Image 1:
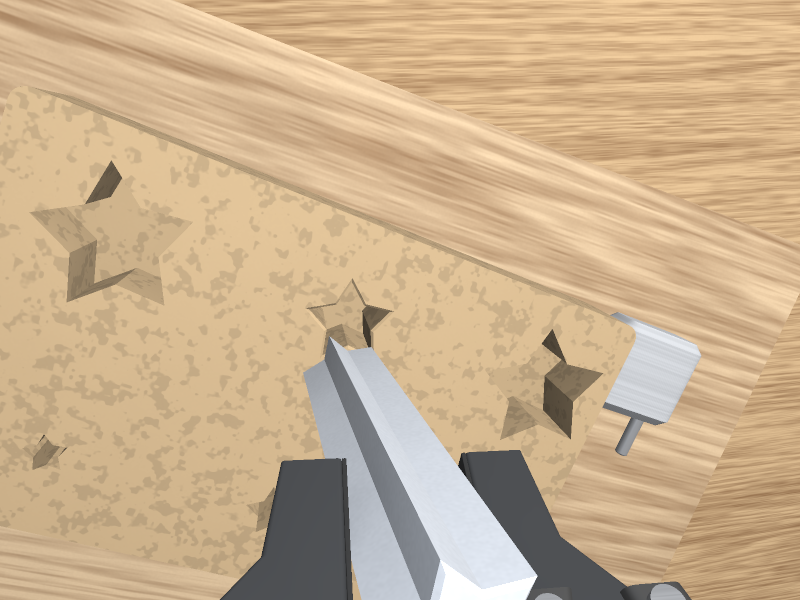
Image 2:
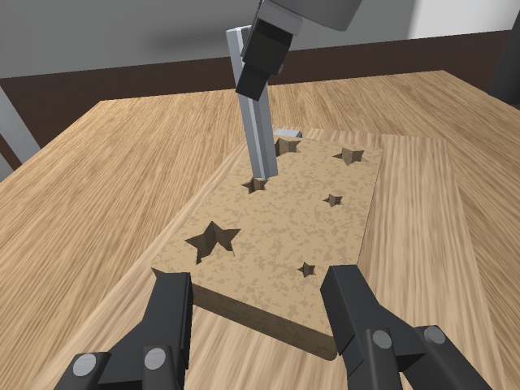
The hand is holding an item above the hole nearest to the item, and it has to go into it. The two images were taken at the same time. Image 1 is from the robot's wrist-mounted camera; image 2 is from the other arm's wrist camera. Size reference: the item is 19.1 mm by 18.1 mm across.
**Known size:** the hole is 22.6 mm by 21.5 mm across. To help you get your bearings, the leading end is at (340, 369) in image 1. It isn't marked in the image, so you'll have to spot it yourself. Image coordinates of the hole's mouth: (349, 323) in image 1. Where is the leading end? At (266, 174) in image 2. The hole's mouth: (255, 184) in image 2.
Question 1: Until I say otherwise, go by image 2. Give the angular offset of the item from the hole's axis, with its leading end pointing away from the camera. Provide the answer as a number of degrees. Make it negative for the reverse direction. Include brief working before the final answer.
If it were straight, the item would be seen about 56° from end-on
It's seen about 60° from end-on
Its back end leans 60 - 56 = 4° farther from the camera, so its leading end points closer to the camera
So: -4
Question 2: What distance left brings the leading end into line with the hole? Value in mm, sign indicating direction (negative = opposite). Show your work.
Leading end at (266, 174), hole at (255, 184)
Gap along the axis ≈ 11.3 mm
Pushed straight in, it lands at (267, 186)
Its miss has a component of 11.0 px right
Scale that way ≈ 1.26 px/mm
Offset = 11.0 / 1.26 = 8.7 mm
So: +8.7
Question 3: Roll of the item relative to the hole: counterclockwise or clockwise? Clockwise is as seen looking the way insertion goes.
Counterclockwise
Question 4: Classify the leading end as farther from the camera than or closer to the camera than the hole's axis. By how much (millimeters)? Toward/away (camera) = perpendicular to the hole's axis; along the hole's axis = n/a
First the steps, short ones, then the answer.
Image 2: leading end at (266, 174), hole at (255, 184)
Image 1: leading end at (340, 369), hole at (349, 323)
Let g be the gap along the axis, d the offset away from image 2's camera, and s the offset to the right in image 2
s ≈ 8.7 mm
In image 2 it looks 6.5 mm out along the axis: 0.81 g + 0.59 d - 0.01 s = 6.5
In image 1 it looks -5.8 mm across the axis (right is positive): 0.98 d - 0.18 s = -5.8
Solving: g = 11.3 mm, d = -4.3 mm
So: Closer, 4.3 mm
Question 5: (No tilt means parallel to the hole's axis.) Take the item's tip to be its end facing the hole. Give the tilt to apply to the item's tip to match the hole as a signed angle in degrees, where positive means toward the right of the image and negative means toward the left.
-3°
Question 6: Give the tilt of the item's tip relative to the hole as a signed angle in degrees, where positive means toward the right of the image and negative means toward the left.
+3°
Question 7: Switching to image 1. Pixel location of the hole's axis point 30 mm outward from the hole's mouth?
(361, 360)
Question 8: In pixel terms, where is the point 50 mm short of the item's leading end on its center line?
(378, 449)
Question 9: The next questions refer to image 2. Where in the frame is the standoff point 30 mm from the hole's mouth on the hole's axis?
(252, 151)
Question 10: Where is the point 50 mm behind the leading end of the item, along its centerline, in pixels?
(255, 110)
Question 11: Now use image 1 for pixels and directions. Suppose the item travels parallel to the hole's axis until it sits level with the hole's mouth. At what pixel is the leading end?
(337, 355)
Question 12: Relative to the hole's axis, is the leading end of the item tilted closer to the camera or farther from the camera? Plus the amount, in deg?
Farther, 3°
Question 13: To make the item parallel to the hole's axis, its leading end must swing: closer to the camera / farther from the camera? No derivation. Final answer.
Closer
